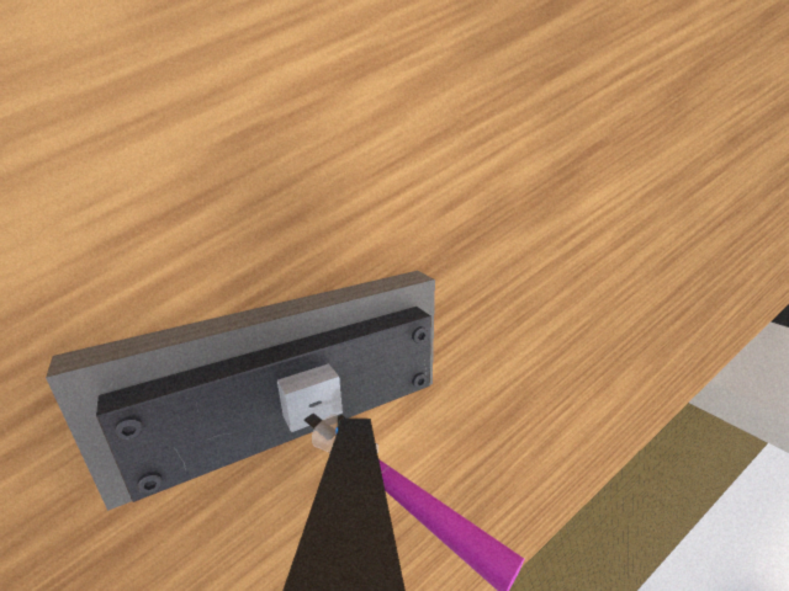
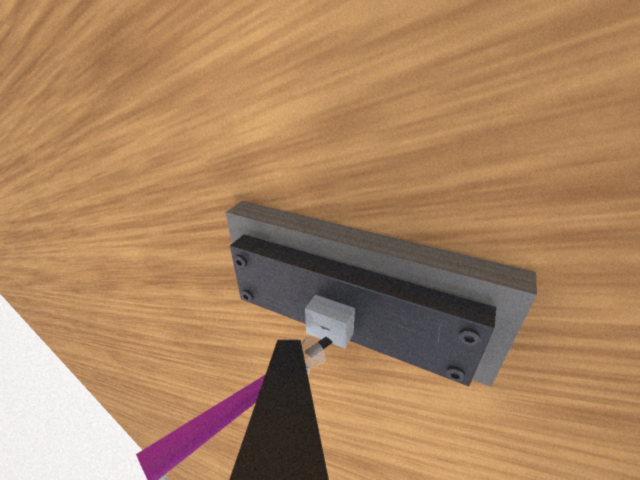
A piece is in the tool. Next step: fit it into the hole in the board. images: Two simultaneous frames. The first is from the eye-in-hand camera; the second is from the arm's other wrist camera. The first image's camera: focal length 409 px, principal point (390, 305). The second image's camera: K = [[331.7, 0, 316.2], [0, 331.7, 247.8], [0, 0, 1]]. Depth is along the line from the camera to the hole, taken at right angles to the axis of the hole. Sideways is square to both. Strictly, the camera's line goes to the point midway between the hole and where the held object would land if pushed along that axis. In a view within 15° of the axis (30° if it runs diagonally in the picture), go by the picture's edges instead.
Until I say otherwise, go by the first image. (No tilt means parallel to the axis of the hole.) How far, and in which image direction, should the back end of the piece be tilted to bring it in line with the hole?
16° to the left
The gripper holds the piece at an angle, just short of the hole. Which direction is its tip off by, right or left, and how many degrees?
Left, 16 degrees
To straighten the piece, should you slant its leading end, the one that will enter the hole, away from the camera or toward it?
away
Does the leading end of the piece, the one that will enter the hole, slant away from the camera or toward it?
toward
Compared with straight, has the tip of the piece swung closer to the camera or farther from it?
closer
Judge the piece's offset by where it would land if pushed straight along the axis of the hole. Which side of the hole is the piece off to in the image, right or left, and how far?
Left, 3.4 mm
